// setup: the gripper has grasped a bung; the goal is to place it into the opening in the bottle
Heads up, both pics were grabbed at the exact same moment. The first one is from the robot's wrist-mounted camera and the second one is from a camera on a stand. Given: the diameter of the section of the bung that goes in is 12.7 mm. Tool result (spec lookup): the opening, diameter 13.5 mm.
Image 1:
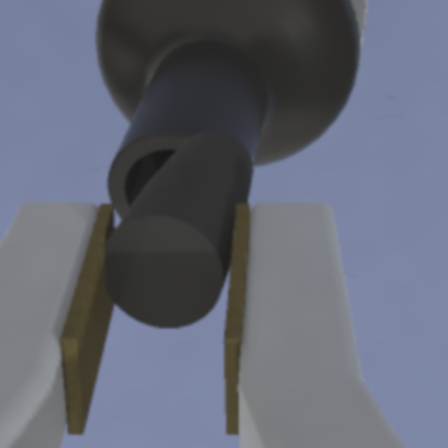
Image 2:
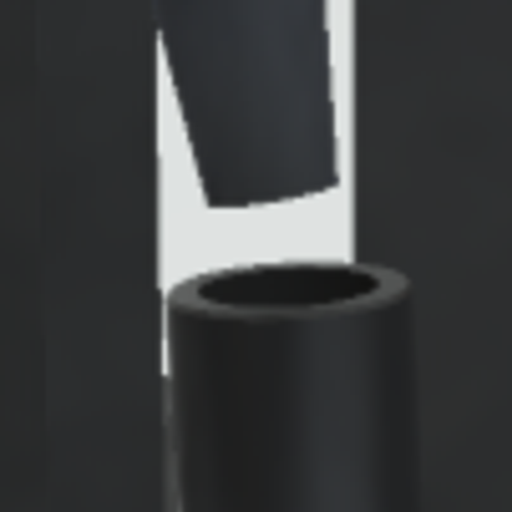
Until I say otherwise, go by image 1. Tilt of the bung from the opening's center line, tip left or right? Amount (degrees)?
4° right
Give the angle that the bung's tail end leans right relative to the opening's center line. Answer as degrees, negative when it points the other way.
-4
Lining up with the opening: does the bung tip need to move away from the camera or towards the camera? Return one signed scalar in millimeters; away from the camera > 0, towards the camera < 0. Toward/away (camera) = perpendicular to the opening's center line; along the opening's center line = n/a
9.2
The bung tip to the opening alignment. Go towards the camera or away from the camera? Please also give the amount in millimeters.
9.2 mm away
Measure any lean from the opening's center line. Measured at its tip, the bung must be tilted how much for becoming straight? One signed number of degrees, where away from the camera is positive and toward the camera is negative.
-6°
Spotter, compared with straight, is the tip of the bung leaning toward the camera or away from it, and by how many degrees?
Away from the camera, 6°
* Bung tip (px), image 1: (214, 167)
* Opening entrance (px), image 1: (173, 192)
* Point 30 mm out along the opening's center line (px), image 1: (119, 339)
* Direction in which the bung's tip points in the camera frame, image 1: [0.14, -0.28, 0.95]
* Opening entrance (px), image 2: (288, 287)
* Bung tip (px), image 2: (272, 194)
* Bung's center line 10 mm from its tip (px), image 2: (249, 58)
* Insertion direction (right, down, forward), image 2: [0.04, 0.91, 0.42]
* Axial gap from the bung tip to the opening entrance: 4.9 mm
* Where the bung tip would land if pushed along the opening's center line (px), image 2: (276, 259)
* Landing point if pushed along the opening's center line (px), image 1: (221, 147)
